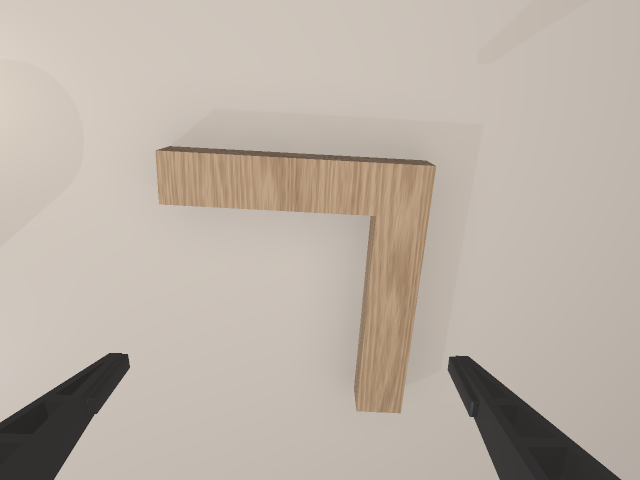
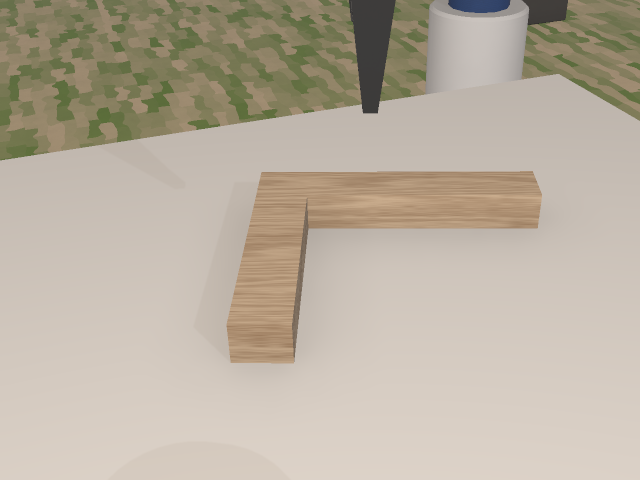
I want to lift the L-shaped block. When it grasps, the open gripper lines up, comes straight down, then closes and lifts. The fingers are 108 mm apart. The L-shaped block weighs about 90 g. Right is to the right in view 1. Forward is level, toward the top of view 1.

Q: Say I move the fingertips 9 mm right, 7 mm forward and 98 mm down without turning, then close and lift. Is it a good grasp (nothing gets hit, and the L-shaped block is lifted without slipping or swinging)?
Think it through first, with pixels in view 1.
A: Open fingertips: (221, 245) and (414, 247)
Their height above the table: 11 mm
Way in: a finger hits the L-shaped block at (422, 248).
Answer: No

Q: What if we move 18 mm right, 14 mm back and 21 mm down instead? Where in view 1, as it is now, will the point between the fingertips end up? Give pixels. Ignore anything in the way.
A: (338, 359)

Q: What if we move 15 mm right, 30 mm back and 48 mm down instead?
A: (329, 355)

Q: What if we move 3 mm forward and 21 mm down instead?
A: (292, 323)

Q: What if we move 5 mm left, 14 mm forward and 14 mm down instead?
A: (276, 303)

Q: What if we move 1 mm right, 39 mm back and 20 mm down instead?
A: (296, 414)

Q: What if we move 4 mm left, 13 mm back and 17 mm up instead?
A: (273, 427)

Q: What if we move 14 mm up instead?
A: (286, 388)
